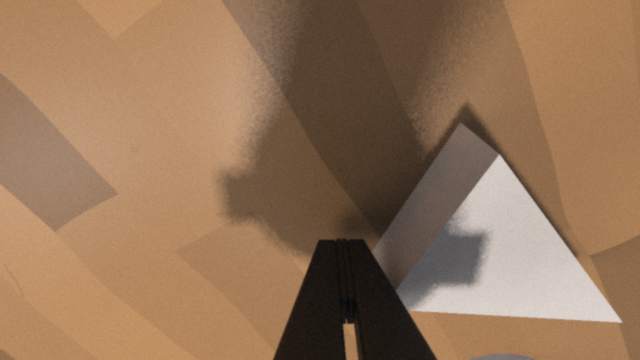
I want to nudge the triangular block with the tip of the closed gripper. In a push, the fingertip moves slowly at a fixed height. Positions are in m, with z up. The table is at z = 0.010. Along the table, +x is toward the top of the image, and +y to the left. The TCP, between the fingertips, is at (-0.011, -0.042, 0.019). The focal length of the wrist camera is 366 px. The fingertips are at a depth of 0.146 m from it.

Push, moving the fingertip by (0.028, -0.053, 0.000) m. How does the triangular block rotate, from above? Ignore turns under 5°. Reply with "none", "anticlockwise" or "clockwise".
clockwise
